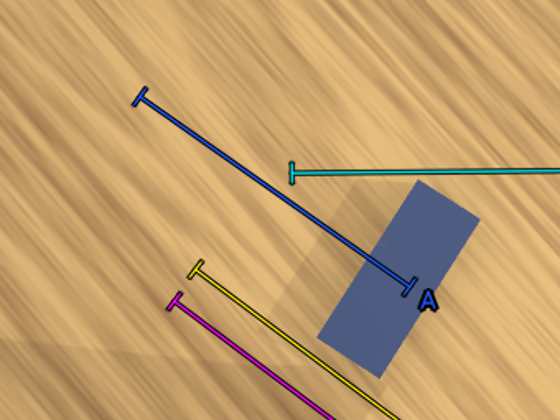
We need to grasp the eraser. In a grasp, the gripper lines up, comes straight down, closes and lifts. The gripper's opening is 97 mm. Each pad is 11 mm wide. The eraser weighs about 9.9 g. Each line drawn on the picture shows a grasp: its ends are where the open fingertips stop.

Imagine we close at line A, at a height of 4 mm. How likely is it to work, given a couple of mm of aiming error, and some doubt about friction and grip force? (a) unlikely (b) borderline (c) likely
a
